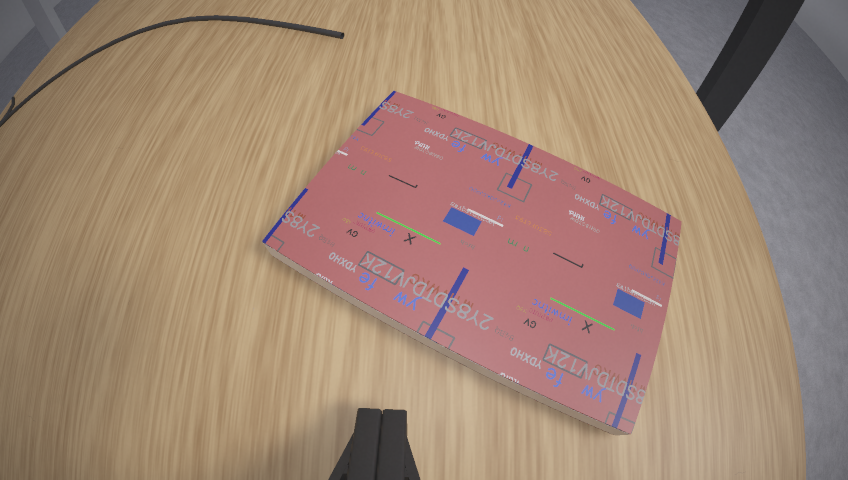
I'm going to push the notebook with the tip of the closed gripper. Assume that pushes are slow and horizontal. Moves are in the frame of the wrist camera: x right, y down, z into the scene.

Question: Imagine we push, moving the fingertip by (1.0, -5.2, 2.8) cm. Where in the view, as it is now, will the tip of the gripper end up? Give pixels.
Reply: (415, 250)

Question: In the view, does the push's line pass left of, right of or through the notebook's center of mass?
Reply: Left of it

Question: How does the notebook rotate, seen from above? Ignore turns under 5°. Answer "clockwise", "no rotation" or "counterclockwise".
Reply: clockwise
